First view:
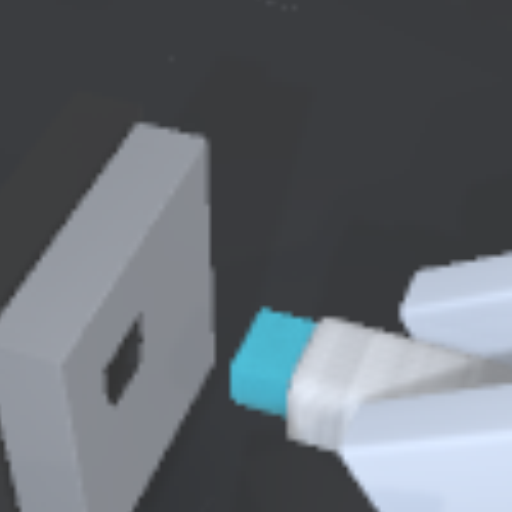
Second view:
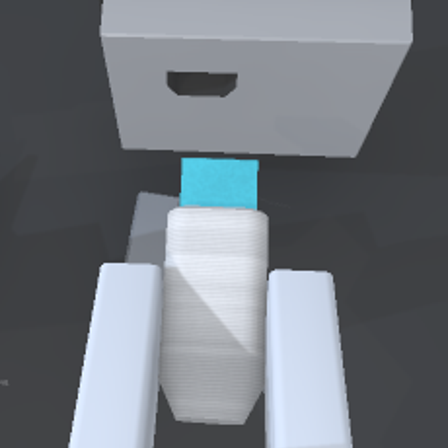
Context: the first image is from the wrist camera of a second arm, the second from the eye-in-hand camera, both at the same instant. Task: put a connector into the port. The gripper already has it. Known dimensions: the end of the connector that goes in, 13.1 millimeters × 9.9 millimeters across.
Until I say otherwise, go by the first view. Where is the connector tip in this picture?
[245, 360]

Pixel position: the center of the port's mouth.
[124, 364]

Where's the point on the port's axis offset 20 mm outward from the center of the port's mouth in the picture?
[244, 398]

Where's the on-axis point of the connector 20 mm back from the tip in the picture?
[372, 395]

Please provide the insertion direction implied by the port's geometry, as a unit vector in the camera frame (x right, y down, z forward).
[-0.93, -0.27, 0.26]

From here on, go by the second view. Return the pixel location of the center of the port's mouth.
[201, 84]

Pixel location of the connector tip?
[219, 168]

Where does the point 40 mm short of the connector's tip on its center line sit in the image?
[210, 394]

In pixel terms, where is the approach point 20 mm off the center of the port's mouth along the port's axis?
[197, 182]

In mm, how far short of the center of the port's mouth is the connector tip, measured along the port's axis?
18.7 mm

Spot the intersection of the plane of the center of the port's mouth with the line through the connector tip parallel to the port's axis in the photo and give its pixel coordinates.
[223, 75]

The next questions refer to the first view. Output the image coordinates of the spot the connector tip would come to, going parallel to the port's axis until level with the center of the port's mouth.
[133, 329]

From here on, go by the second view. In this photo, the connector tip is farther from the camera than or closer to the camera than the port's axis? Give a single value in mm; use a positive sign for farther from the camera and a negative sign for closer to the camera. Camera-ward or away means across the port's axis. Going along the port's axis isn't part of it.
-4.0

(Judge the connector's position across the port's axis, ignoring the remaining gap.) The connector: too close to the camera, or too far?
Too close

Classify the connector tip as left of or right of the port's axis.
Right

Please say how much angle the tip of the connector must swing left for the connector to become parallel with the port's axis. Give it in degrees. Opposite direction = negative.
0

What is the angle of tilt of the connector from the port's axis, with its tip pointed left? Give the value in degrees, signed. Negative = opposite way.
0

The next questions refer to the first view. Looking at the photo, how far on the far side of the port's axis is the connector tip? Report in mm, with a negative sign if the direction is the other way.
-0.5
